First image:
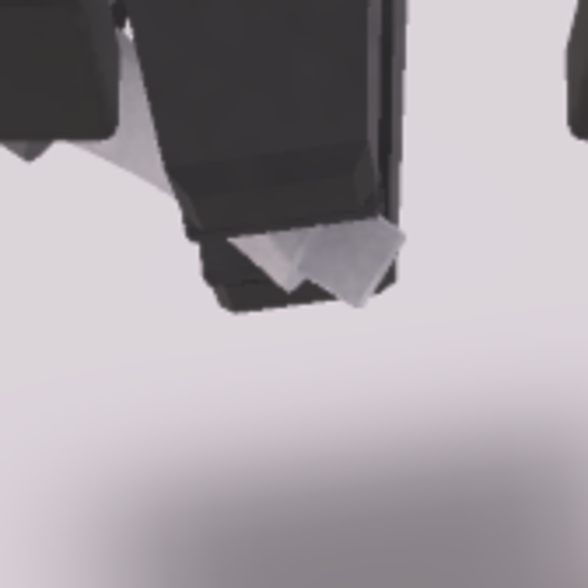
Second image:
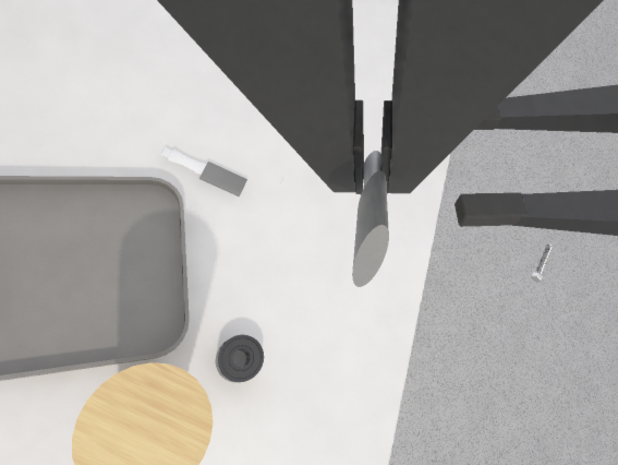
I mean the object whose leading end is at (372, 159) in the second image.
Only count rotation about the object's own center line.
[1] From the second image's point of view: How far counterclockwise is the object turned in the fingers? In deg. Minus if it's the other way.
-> -19.1
